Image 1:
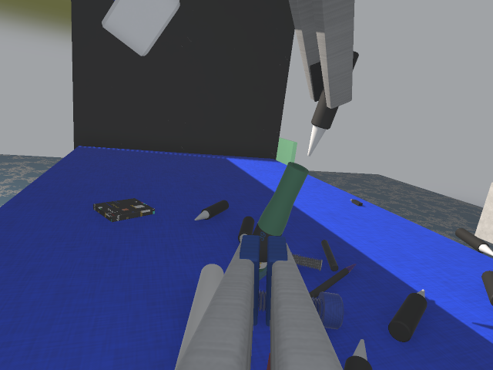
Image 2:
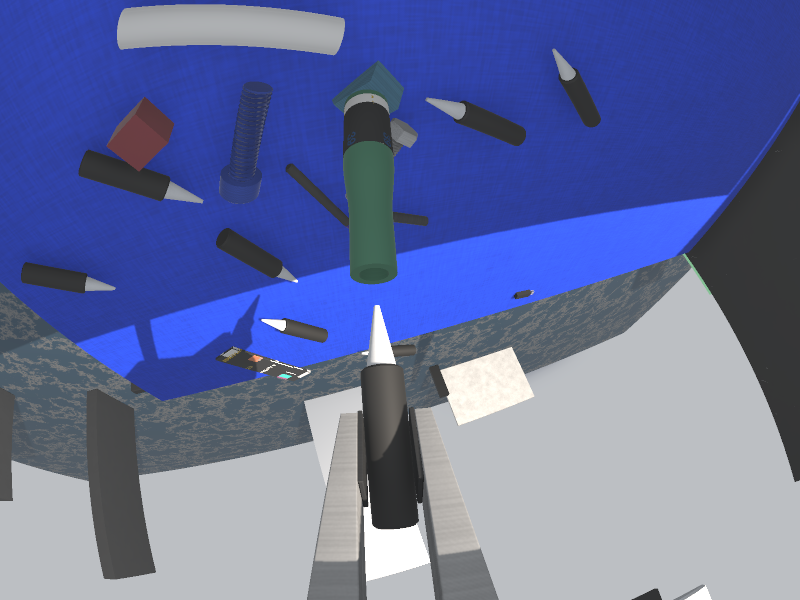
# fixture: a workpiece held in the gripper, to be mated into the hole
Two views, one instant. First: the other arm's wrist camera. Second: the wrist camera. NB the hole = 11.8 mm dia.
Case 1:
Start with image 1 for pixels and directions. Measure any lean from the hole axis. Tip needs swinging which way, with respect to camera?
Toward the camera.
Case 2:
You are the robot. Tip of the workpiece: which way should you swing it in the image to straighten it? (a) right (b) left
b
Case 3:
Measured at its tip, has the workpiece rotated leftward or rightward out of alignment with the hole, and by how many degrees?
Rightward, 5°
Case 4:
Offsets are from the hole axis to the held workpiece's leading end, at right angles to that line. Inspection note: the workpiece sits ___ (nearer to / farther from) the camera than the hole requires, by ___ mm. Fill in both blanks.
Farther from, 3 mm
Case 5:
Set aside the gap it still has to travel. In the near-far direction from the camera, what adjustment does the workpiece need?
Move it nearer the camera.
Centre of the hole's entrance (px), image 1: (298, 167)
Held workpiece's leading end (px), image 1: (308, 155)
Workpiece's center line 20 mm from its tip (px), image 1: (317, 132)
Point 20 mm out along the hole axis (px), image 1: (309, 145)
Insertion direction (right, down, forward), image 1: [-0.35, 0.86, 0.37]
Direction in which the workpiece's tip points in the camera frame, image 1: [-0.27, 0.88, 0.39]
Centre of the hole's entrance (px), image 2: (373, 274)
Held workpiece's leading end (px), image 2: (376, 306)
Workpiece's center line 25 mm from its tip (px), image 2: (381, 368)
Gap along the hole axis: 12 mm
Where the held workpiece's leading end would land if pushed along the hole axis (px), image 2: (375, 279)
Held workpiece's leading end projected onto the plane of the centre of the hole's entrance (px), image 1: (302, 168)
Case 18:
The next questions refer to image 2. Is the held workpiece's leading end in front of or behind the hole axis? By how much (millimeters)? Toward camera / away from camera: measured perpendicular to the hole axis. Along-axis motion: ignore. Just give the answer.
5 mm behind
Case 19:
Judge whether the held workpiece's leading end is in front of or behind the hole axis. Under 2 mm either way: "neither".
Behind
